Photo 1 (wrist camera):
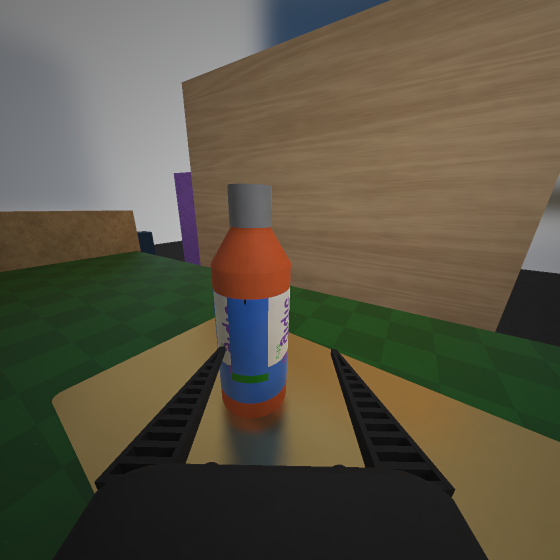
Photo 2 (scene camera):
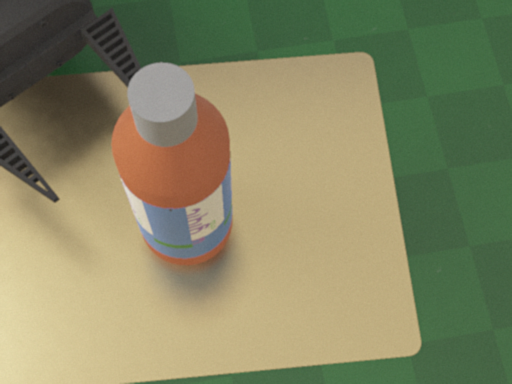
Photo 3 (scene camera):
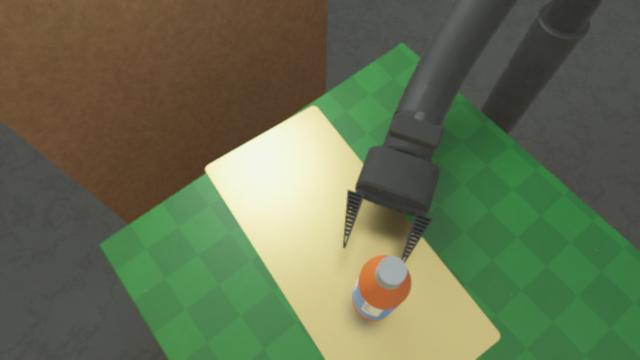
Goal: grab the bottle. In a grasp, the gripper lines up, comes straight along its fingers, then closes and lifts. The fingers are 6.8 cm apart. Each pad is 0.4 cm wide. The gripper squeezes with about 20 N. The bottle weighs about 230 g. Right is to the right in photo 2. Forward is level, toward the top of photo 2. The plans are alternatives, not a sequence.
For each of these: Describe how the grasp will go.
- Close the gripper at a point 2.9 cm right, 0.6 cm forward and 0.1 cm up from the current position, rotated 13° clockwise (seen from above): It slips out as the fingers close.
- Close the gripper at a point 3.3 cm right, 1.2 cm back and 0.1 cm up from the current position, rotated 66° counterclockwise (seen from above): It's held firmly, and lifts cleanly.
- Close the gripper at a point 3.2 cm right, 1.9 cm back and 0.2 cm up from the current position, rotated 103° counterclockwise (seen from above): It's held firmly, and lifts cleanly.
